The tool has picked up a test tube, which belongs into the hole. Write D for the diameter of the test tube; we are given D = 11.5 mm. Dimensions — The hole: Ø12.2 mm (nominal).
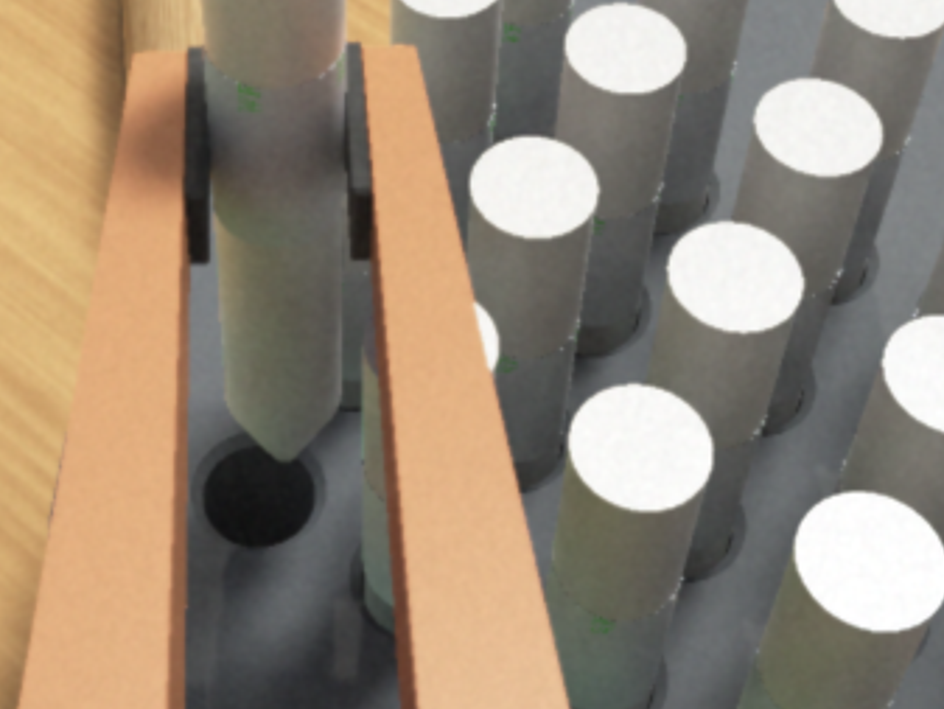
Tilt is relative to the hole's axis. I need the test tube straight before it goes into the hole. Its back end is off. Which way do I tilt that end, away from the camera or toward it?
Toward the camera.

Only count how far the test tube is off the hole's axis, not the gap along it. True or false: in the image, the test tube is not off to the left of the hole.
True
